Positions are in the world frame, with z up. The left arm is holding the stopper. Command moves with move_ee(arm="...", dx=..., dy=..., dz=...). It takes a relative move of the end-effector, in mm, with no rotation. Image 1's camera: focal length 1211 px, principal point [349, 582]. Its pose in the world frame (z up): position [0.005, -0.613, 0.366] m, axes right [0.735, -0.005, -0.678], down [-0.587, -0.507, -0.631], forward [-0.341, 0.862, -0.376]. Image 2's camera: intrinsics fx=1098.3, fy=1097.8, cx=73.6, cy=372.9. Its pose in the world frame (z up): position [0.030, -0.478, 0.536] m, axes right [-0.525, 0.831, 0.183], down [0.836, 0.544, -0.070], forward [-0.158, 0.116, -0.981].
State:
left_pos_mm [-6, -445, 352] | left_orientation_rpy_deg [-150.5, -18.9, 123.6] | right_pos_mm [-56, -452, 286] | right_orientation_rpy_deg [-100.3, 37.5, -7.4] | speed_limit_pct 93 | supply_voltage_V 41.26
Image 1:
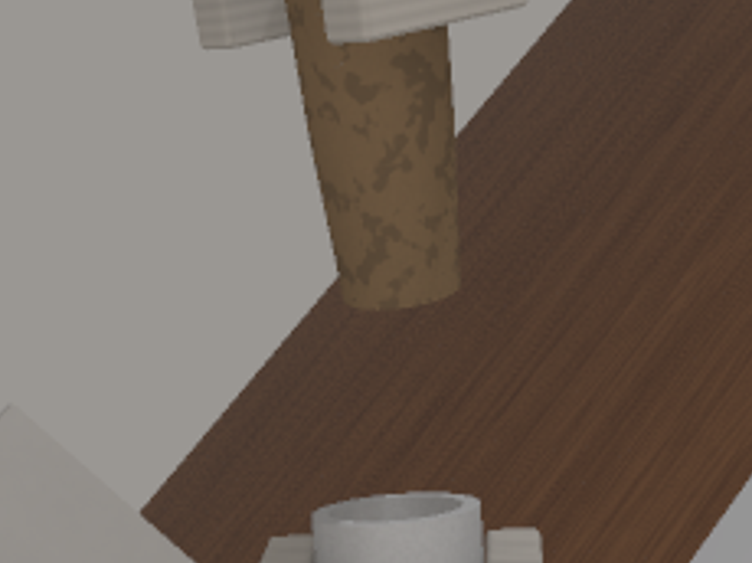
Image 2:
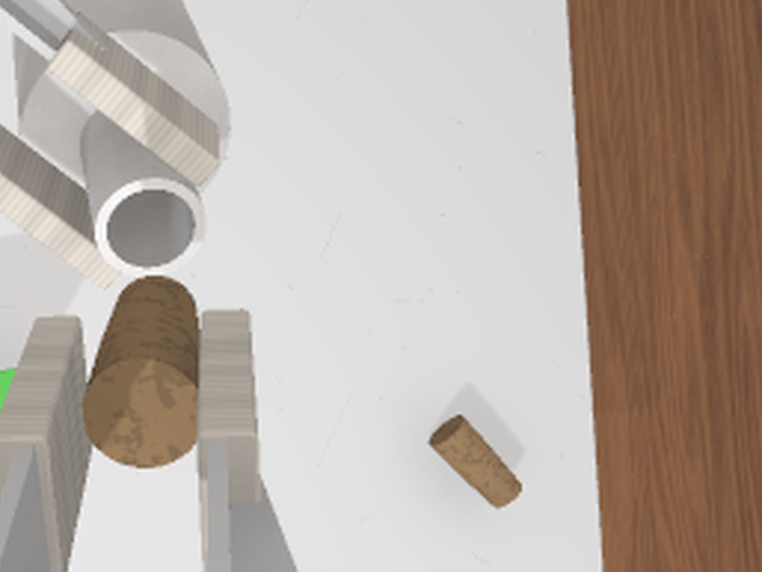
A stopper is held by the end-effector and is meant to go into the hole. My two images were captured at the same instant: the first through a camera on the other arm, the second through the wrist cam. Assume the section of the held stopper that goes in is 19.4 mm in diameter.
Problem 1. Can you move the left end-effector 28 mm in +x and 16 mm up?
move_ee(arm="left", dx=28, dy=0, dz=16)
